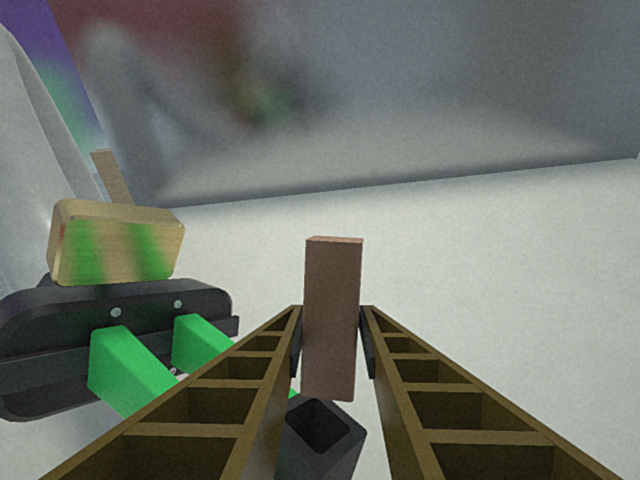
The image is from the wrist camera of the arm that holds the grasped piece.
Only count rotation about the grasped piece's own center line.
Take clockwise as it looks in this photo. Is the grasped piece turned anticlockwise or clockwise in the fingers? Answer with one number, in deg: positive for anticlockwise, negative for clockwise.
-7
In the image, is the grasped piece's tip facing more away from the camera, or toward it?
away
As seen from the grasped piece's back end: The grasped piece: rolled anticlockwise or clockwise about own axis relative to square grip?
clockwise
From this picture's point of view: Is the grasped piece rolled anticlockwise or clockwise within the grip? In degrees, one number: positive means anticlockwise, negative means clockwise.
-7
